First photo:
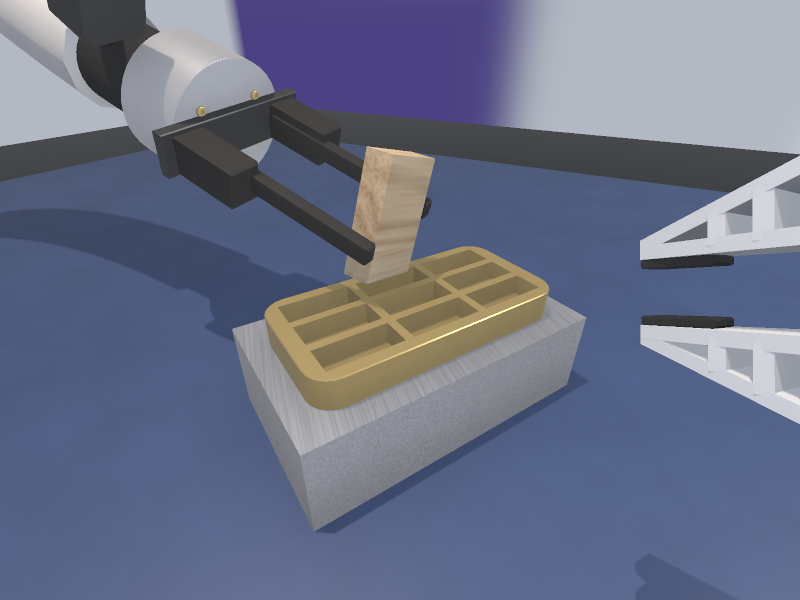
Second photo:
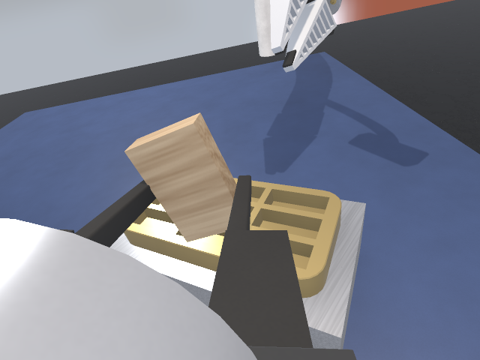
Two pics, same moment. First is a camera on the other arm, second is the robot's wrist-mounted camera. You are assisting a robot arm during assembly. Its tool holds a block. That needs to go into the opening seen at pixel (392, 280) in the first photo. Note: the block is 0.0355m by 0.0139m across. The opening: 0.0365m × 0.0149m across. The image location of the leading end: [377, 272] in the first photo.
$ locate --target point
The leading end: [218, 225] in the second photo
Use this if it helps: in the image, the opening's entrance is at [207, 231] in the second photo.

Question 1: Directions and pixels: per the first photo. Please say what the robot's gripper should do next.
Swing the block's back end 12° to the left and 8° toward the viewer, pivoting on its leading end. Roll it 22° clockwise, as seen from its back end. Shift the block 0.8 cm to the right and 0.5 cm away from the viewer. Then guide it straight in.

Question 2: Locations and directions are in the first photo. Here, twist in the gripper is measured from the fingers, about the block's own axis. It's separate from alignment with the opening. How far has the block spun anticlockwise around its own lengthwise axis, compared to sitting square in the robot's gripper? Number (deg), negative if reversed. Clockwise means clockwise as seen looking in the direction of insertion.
-2

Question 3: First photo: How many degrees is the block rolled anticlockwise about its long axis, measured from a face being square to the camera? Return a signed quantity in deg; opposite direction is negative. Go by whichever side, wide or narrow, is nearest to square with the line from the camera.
-33

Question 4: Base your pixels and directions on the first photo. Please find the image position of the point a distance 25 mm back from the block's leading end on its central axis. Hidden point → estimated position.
[387, 224]

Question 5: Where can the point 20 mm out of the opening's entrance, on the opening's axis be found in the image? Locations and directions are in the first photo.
[392, 245]

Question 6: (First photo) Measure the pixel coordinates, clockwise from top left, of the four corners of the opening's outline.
[354, 284], [413, 266], [429, 277], [369, 296]

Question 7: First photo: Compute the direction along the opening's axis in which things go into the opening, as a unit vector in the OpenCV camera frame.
[-0.01, 0.85, 0.53]

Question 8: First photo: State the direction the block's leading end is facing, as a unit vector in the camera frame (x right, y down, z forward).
[-0.22, 0.89, 0.39]

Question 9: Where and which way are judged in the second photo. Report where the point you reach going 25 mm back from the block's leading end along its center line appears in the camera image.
[196, 189]

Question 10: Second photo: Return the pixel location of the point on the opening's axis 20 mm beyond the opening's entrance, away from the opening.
[198, 205]

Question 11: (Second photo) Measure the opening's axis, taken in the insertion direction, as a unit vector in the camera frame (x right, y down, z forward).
[0.18, 0.79, 0.59]

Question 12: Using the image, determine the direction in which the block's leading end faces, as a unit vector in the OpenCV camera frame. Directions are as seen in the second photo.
[0.40, 0.79, 0.46]

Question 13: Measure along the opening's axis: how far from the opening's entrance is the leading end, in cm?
0.7 cm

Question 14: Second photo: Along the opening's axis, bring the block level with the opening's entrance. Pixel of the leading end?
[221, 235]

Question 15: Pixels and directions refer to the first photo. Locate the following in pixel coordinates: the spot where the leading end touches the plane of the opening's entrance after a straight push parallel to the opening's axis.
[377, 285]

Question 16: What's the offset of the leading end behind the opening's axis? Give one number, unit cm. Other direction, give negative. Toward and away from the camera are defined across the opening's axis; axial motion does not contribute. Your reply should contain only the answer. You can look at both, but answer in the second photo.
-0.6

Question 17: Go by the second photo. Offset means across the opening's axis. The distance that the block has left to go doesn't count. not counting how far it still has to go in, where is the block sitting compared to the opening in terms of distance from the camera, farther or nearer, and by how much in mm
nearer, 6 mm

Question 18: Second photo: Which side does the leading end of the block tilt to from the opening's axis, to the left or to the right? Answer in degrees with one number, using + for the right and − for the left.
11

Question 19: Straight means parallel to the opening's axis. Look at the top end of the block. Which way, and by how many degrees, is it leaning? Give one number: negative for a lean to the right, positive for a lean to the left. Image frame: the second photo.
+11°
